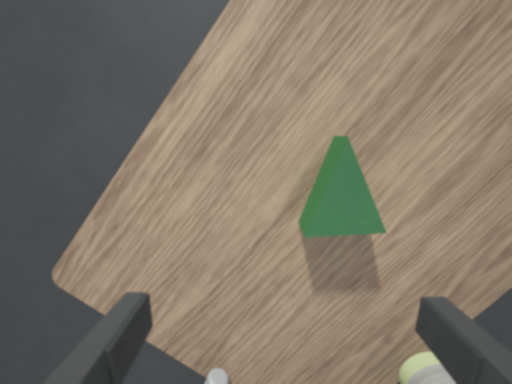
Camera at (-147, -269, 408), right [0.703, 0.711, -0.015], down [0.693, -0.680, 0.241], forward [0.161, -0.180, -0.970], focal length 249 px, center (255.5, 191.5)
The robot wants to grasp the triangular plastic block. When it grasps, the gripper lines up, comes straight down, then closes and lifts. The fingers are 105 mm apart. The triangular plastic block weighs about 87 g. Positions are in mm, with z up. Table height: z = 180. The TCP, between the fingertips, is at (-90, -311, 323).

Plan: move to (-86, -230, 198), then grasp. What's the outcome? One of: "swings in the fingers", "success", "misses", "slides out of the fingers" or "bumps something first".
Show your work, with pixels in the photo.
Open fingertips: (281, 149) and (409, 150)
Their height above the table: 18 mm
Way in: clear.
The fingers overlap it by 18 mm from their tips.
Width at the pads: 15 mm
Once gripped, the pads press on it about 25° from head-on.
Weight: about 87 g
Center of mass: (339, 198), 41 mm horizontally from the middle of where it's gripped
The pads can hold that.
Answer: success

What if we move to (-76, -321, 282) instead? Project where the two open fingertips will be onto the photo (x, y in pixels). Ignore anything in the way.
(189, 284) and (373, 287)

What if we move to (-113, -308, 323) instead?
(112, 267) and (388, 271)

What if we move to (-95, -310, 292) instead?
(171, 259) and (377, 262)
